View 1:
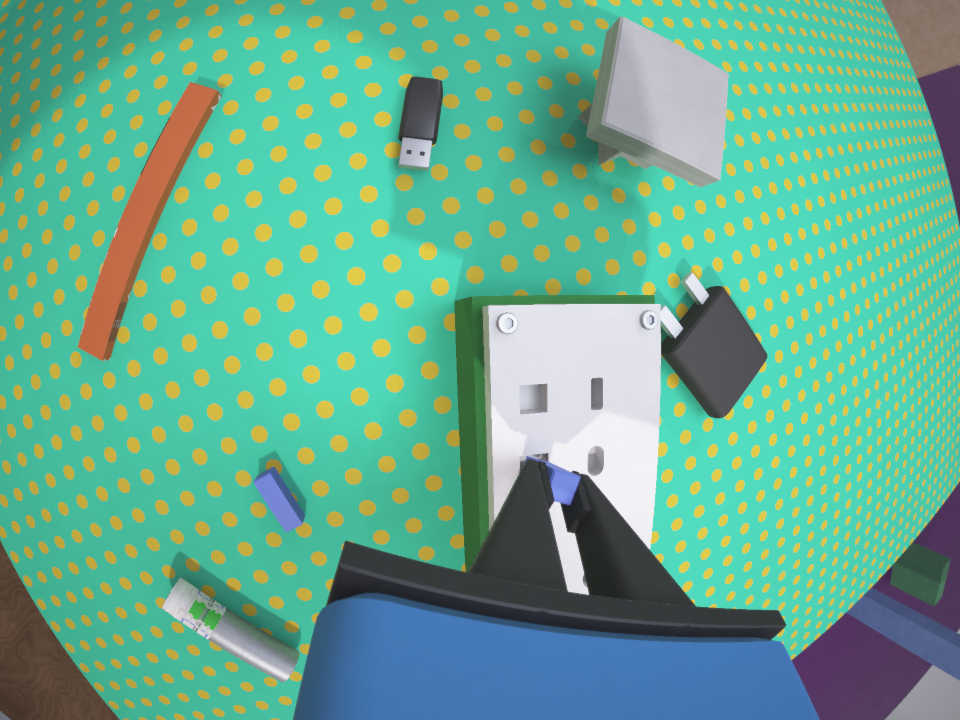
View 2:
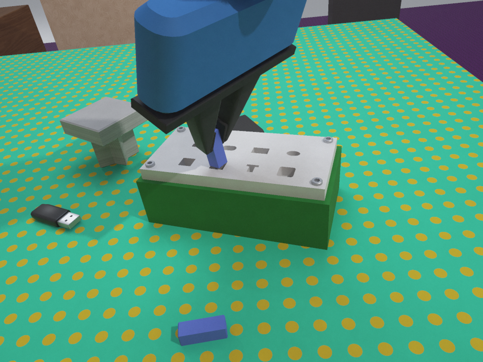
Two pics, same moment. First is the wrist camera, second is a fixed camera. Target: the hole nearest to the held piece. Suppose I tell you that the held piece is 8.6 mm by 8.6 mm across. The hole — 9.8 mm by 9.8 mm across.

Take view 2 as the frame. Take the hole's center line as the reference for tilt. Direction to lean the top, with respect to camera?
Toward the camera.

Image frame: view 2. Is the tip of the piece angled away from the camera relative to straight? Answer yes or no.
no

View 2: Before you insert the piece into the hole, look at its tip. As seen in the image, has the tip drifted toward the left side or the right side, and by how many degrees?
The right side, 6 degrees

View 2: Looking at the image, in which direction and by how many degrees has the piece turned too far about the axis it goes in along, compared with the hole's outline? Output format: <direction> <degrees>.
clockwise 21

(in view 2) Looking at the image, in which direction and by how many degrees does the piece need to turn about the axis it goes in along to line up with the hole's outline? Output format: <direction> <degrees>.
counterclockwise 21
